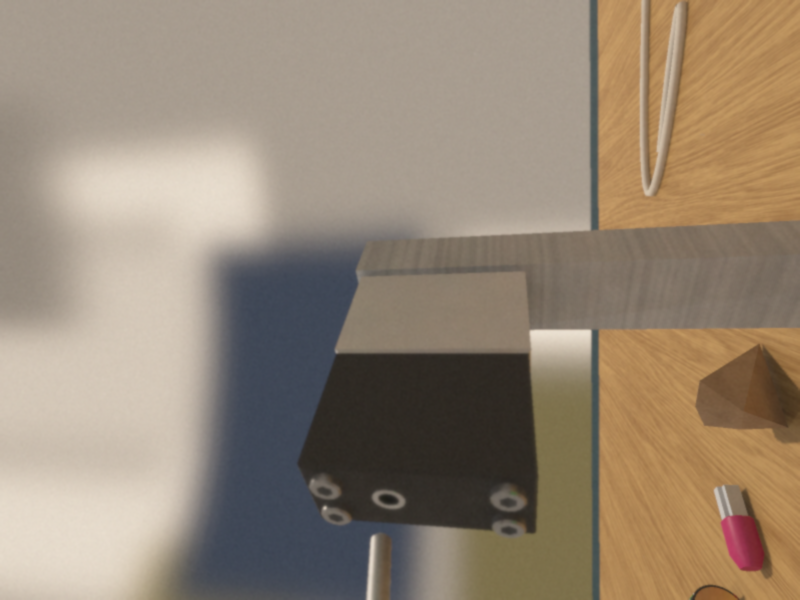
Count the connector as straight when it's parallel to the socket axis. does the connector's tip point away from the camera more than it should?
yes

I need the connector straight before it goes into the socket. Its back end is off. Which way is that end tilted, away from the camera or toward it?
Toward the camera.

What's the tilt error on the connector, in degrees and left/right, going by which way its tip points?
7° left

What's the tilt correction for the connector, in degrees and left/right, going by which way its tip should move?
7° right
